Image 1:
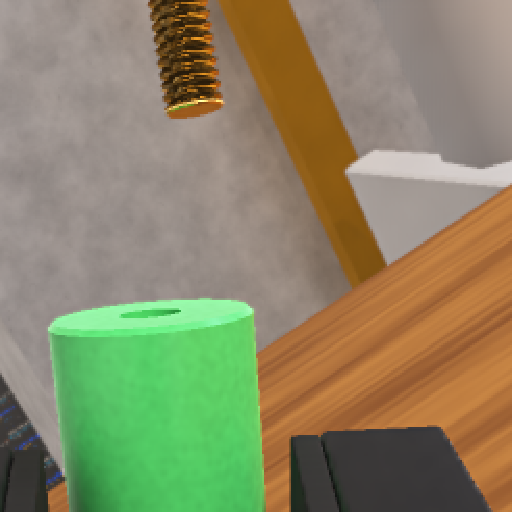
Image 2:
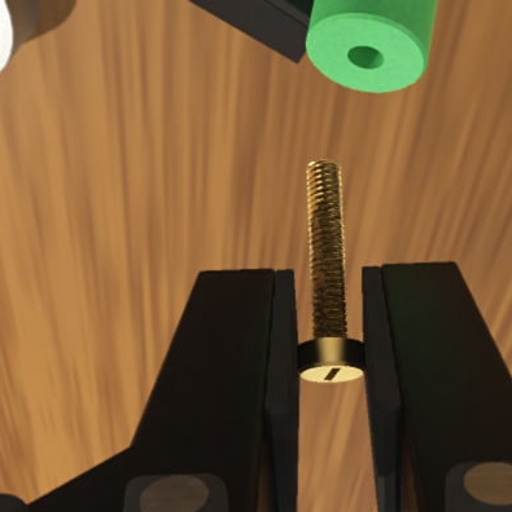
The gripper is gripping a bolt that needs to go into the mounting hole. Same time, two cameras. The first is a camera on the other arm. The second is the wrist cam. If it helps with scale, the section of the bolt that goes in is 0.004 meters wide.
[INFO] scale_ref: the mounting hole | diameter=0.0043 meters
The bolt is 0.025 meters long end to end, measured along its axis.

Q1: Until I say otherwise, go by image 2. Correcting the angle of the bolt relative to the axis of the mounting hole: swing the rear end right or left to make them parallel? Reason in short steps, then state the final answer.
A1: Tip at (323, 166)
20 mm back along its center line: (330, 329)
If it were straight, that would be at (292, 327)
The difference has a component of 37.4 px right
At about 9.05 px/mm, that's 37.4 / 9.05 = 4.1 mm
Its rear end leans asin(4.1 / 20) = 12° that way, so its tip points left
So: Left
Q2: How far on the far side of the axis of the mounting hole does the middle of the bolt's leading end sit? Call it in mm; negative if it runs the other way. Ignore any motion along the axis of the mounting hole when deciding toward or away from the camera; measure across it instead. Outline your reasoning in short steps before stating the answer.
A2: Image 2: tip at (323, 166), mounting hole at (365, 57)
Image 1: tip at (194, 111), mounting hole at (149, 313)
Let g be the gap along the axis, d the offset away from image 2's camera, and s the offset to the right in image 2
s ≈ -2.5 mm
In image 2 it looks 12.5 mm out along the axis: 0.82 g + 0.57 d + 0.01 s = 12.5
In image 1 it looks 4.1 mm across the axis (right is positive): 0.96 d - 0.27 s = 4.1
Solving: g = 12.8 mm, d = 3.6 mm
So: +3.6
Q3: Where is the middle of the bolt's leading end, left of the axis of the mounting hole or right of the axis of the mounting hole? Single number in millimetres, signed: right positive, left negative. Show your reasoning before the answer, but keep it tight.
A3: Tip at (323, 166), mounting hole at (365, 57)
Gap along the axis ≈ 12.8 mm
Pushed straight in, it lands at (342, 71)
Its miss has a component of 20.9 px left
Scale that way ≈ 8.49 px/mm
Offset = 20.9 / 8.49 = 2.5 mm
So: -2.5
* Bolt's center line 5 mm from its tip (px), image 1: (182, 31)
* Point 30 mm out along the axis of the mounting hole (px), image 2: (321, 297)
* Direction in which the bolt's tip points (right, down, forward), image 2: [-0.04, -0.97, 0.24]
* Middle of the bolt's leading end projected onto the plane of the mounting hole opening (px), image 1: (209, 310)
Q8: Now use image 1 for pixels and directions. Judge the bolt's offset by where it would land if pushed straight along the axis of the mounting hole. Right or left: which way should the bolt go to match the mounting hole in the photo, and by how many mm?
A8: Left, 4.1 mm
